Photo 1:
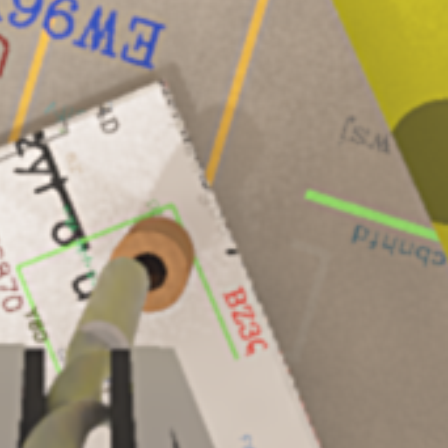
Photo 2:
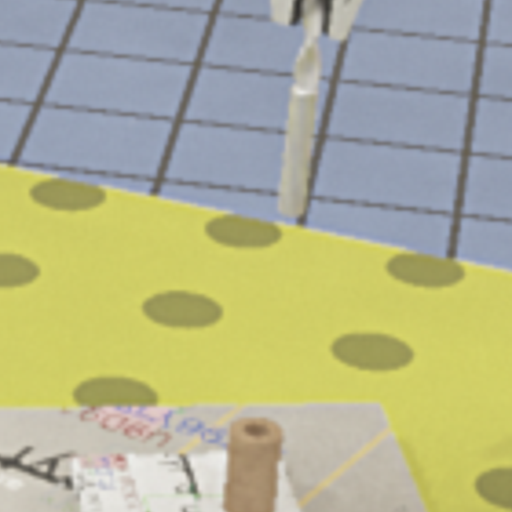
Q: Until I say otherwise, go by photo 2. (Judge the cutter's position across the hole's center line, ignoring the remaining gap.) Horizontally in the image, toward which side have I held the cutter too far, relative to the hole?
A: The right.
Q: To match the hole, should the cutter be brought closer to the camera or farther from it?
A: Closer
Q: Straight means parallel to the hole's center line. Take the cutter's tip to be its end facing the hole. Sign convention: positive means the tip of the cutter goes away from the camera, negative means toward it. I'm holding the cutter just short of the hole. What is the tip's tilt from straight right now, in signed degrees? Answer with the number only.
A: 3.4
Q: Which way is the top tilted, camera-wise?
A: Toward the camera.
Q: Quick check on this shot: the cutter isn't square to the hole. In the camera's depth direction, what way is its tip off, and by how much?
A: Away from the camera, 3.4°
